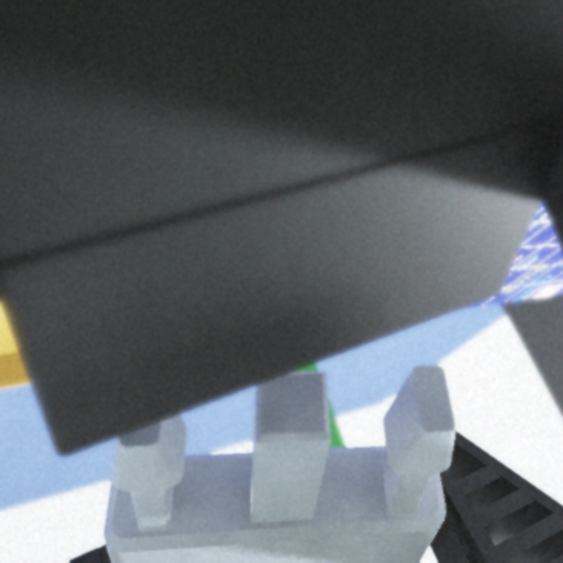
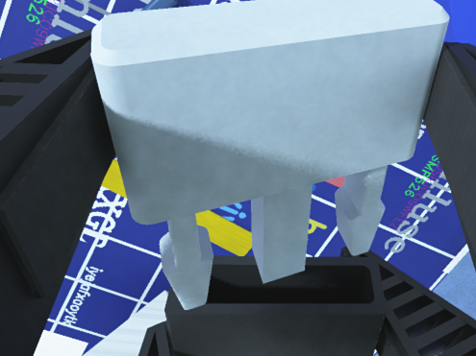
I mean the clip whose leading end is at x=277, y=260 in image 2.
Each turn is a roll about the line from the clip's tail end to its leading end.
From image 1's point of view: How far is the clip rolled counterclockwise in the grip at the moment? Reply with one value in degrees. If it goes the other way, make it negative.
-20
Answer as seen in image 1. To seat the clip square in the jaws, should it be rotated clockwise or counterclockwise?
counterclockwise
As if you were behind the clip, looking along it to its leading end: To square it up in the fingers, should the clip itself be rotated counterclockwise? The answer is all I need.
no
